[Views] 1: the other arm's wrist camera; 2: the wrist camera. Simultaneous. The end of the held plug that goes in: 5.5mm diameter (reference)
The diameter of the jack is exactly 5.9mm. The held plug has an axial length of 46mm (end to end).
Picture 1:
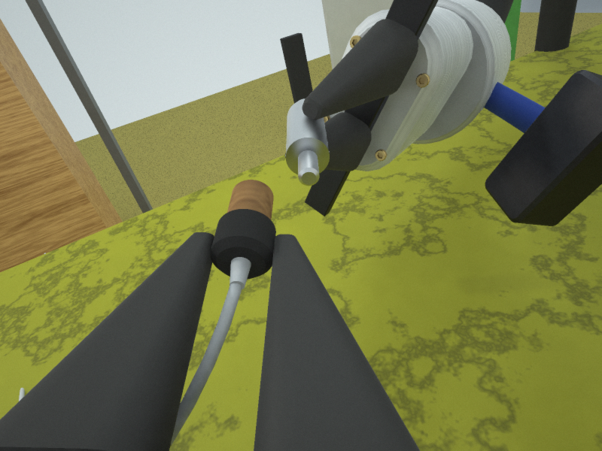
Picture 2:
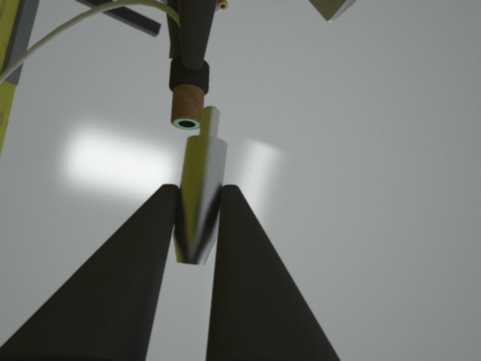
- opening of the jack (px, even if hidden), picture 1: [253, 195]
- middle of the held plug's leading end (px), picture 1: [308, 178]
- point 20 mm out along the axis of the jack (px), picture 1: [260, 154]
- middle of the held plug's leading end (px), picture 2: [211, 108]
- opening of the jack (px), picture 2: [186, 124]
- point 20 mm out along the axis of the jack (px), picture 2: [183, 180]
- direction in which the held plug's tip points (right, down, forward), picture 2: [0.10, -0.97, 0.22]
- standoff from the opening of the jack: 0.3 mm
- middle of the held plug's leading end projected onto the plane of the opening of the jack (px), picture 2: [211, 107]
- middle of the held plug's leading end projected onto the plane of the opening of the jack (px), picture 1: [308, 179]
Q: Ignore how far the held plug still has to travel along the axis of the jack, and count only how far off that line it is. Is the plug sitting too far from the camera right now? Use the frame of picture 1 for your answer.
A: No
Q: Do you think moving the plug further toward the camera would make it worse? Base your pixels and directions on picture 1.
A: Yes
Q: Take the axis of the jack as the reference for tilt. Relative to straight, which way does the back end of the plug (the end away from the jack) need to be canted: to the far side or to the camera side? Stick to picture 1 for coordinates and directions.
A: Camera side
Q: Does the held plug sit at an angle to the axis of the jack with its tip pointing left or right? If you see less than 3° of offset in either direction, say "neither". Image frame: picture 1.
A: neither
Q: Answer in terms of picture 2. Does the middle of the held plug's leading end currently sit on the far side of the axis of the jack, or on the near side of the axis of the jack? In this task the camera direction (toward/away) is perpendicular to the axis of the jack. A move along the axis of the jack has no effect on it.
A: near side
